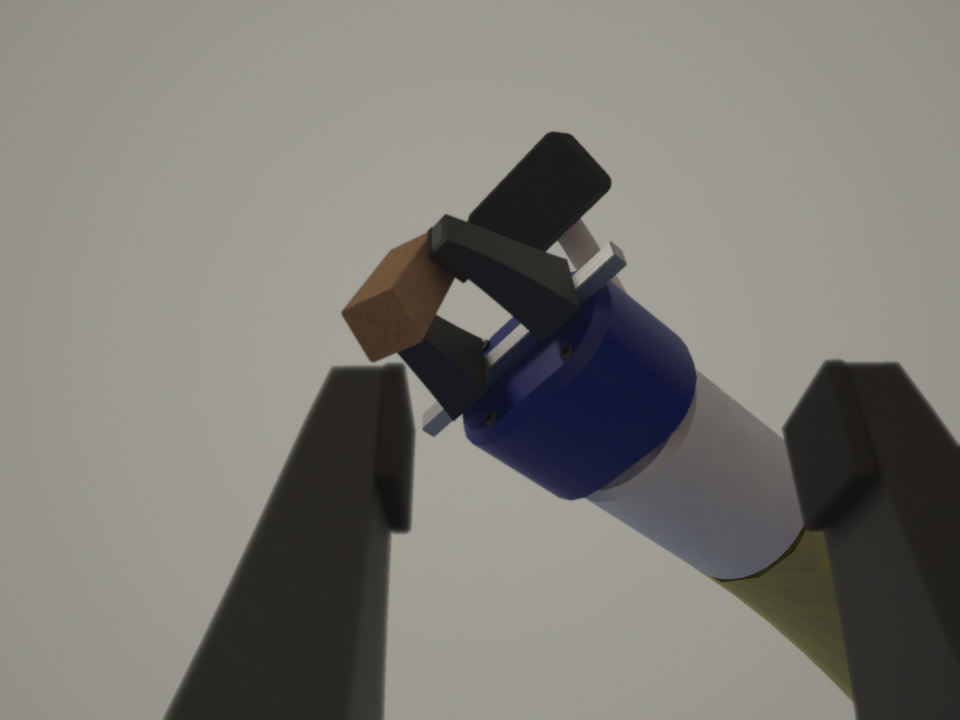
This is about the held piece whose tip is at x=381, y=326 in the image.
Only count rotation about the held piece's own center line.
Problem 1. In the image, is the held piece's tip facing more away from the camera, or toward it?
Toward
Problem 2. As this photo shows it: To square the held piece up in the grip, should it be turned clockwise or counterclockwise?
Counterclockwise
